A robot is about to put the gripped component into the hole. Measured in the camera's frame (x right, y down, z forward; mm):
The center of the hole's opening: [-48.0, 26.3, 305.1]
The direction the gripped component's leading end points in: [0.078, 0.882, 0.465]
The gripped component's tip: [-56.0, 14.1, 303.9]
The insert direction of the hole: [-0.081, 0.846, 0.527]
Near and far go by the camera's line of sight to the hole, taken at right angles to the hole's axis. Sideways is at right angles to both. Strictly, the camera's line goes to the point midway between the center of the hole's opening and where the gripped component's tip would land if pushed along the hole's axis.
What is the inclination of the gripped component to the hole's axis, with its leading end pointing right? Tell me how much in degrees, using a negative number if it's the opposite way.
+8
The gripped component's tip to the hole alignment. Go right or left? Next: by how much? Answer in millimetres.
Right, 8.0 mm
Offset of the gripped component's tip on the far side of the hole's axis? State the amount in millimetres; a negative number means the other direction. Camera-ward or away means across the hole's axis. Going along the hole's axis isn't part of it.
+6.7
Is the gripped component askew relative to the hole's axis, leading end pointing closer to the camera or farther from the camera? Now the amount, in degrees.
Closer, 5 degrees
